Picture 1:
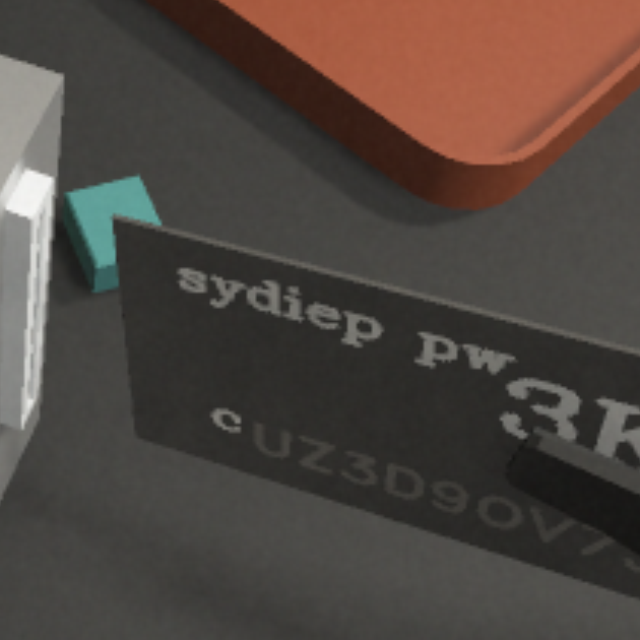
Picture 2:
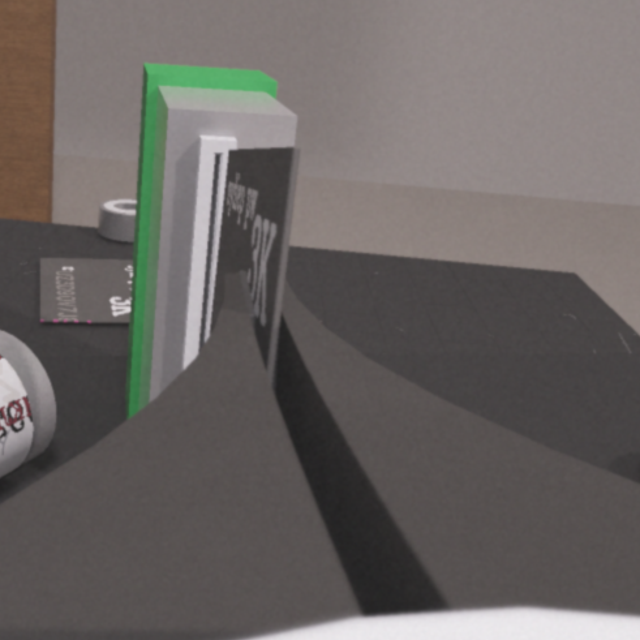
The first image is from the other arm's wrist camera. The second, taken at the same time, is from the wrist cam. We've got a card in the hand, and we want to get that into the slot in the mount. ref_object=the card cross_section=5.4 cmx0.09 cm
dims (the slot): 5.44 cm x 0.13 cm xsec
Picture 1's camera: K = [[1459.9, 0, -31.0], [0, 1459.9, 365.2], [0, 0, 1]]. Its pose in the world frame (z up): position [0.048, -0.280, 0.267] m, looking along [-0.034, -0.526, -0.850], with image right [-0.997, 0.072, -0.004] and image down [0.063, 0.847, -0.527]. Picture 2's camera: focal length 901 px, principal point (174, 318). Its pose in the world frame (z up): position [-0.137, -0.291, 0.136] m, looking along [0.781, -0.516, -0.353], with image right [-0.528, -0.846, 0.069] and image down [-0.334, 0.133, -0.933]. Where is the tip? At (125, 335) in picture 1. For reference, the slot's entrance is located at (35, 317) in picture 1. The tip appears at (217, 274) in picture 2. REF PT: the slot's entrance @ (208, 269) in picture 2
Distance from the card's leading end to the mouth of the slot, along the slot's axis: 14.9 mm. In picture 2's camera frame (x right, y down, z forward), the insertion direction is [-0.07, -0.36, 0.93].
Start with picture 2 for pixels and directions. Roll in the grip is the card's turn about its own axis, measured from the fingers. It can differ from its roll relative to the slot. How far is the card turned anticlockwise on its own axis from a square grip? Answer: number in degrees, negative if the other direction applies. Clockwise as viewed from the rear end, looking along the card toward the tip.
-5
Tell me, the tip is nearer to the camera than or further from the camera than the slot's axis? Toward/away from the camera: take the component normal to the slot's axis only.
Nearer
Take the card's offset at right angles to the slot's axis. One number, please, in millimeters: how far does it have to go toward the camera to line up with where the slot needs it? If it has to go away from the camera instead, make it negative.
-3.4 mm
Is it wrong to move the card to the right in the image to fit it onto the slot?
Yes
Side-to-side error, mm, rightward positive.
1.6 mm
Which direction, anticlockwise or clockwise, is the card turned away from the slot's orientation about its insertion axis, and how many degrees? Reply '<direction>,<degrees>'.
clockwise,2
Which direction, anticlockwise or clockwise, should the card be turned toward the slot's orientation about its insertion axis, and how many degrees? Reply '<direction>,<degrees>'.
anticlockwise,2
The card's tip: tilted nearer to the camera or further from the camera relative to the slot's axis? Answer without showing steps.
Further
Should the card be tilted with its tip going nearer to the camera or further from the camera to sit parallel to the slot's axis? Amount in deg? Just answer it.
Nearer, 11 degrees
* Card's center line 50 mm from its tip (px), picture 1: (447, 430)
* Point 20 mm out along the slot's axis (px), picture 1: (153, 359)
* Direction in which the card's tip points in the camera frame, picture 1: [-0.88, -0.28, 0.39]
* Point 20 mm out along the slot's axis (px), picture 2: (218, 298)
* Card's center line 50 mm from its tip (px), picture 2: (241, 314)
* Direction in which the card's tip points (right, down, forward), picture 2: [-0.03, -0.18, 0.98]
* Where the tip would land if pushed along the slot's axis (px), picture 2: (210, 254)
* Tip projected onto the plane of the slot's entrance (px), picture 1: (36, 303)
